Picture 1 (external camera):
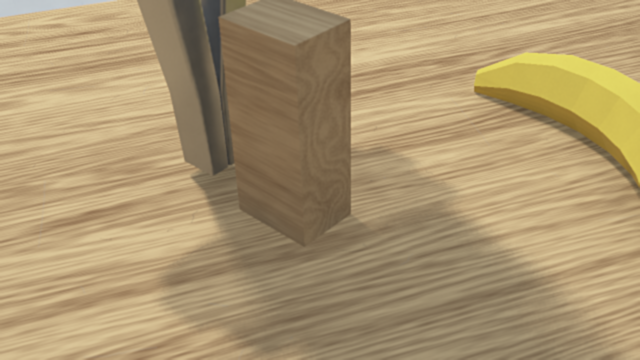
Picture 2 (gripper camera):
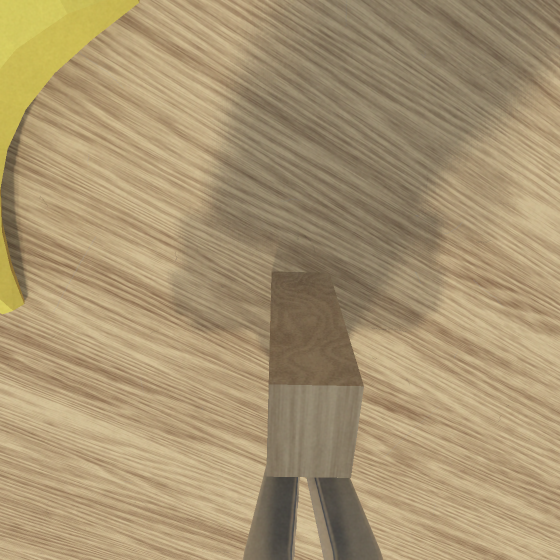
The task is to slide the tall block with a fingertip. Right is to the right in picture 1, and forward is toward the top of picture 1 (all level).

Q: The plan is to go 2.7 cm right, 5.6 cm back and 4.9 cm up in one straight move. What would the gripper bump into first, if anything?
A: The tall block
